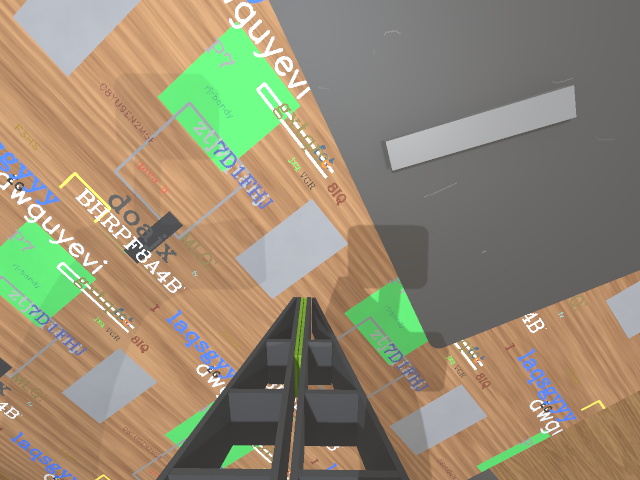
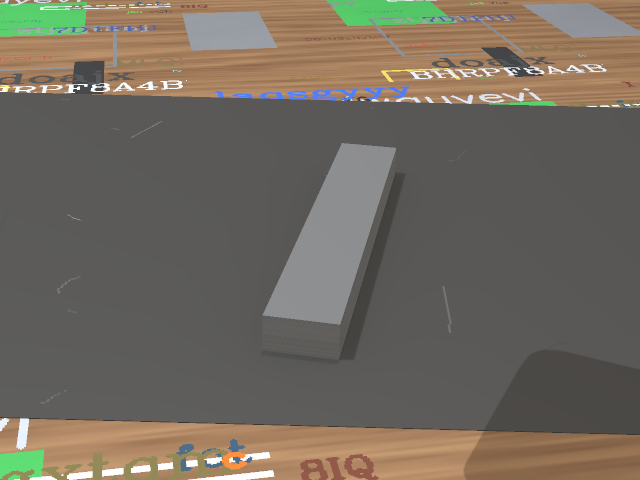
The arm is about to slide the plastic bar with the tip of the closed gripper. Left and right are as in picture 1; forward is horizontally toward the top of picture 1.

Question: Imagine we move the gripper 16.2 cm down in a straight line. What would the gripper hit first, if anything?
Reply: Nothing
